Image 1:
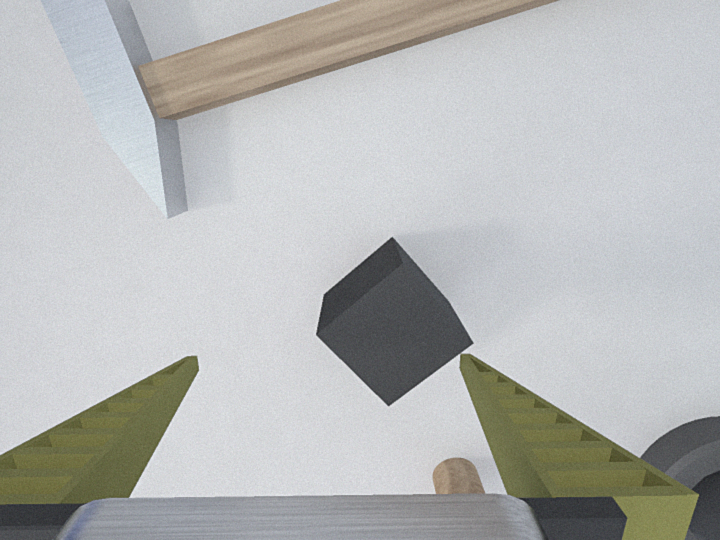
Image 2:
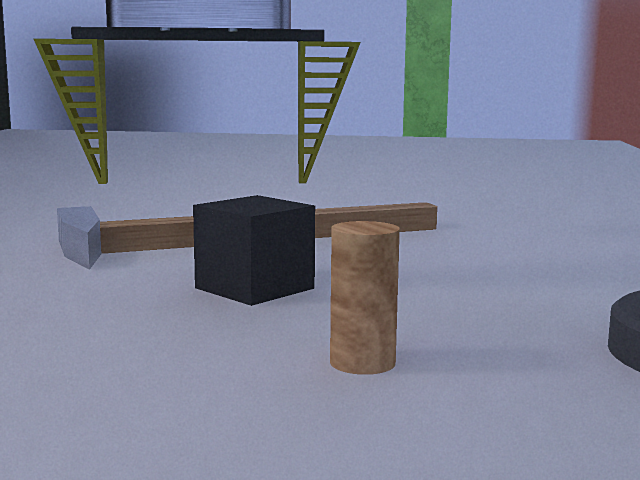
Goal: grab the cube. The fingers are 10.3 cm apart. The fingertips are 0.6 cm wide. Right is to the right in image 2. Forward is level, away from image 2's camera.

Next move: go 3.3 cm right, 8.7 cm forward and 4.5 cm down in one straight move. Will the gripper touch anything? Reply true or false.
false
